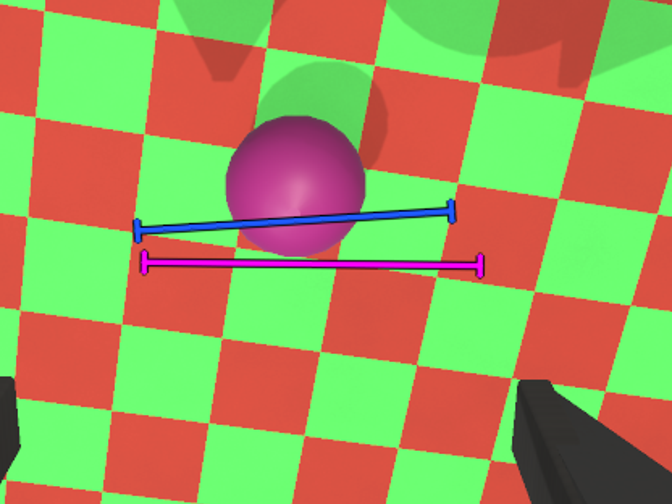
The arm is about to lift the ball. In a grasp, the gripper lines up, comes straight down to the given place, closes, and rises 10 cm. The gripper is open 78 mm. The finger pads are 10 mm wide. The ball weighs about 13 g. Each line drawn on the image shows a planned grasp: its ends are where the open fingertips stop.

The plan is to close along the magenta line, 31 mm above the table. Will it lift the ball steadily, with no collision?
No
